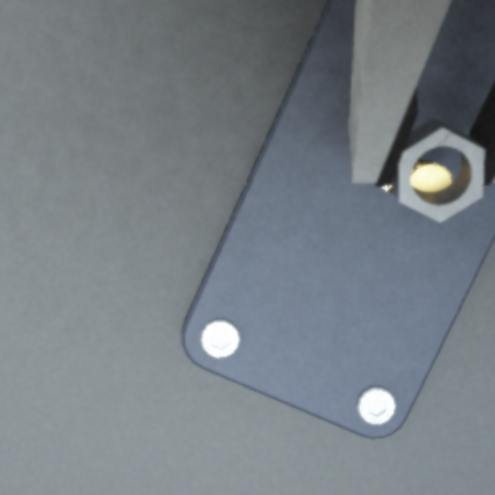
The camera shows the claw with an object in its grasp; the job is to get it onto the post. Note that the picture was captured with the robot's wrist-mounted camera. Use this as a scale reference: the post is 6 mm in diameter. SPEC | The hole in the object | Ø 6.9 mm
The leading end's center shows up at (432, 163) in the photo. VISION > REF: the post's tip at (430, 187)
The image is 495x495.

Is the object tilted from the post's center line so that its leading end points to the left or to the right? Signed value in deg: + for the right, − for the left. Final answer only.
-1
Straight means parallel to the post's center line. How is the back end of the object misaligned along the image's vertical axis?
Tilted down
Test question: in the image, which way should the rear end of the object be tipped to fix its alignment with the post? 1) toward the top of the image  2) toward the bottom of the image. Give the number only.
1
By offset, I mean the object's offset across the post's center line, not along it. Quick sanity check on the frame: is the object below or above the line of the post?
Above
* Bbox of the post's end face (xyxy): [406, 163, 453, 211]
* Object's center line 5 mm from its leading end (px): (441, 175)
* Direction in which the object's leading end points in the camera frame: [-0.07, -0.38, 0.92]
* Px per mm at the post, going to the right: 8.2
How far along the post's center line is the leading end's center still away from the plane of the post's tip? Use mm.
Hard to tell from nearly end-on: probably 0 to 14 mm. A look from the side would settle it.
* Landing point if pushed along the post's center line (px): (426, 161)
